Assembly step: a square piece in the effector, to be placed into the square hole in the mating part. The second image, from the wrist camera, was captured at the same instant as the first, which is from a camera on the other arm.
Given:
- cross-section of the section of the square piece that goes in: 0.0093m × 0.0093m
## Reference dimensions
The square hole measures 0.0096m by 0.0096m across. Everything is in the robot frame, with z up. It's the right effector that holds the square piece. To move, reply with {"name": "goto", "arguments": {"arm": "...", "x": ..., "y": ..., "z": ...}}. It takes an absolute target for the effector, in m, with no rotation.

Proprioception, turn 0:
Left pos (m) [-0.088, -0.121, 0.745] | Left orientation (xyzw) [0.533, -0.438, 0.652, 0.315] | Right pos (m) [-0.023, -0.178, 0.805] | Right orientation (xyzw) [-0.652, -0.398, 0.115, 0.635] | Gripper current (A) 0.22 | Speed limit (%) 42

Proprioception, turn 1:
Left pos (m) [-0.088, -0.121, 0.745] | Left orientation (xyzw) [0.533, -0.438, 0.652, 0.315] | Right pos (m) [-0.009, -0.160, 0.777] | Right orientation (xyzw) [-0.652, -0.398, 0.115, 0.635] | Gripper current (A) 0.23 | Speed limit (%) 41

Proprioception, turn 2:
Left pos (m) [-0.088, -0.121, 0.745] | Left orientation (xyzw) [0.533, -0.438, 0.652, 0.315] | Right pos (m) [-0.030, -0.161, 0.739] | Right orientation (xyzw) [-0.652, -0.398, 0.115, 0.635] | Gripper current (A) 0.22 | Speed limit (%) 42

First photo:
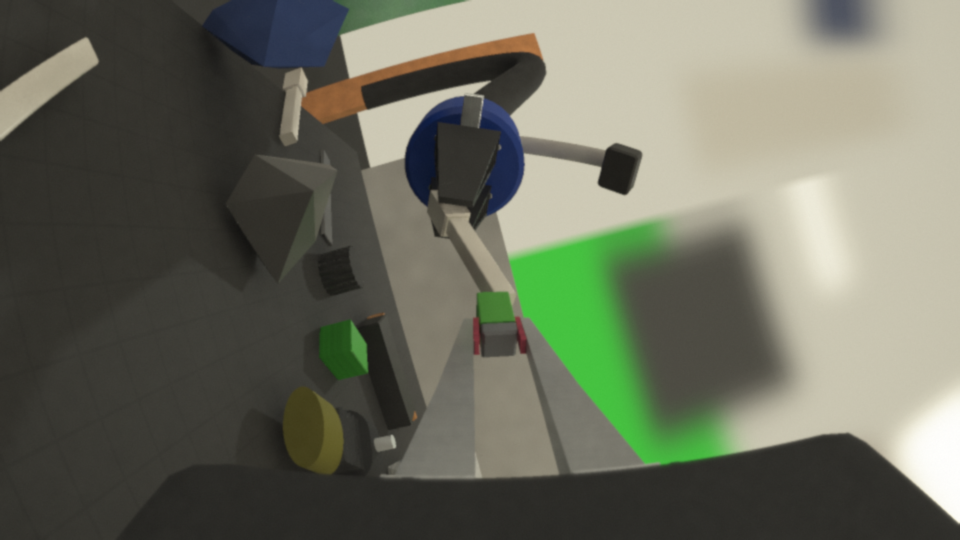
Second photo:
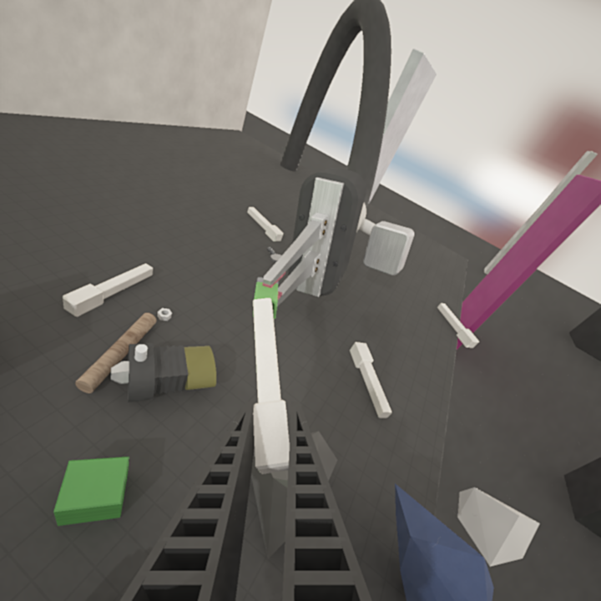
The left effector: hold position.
{"name": "goto", "arguments": {"arm": "left", "x": -0.088, "y": -0.121, "z": 0.745}}
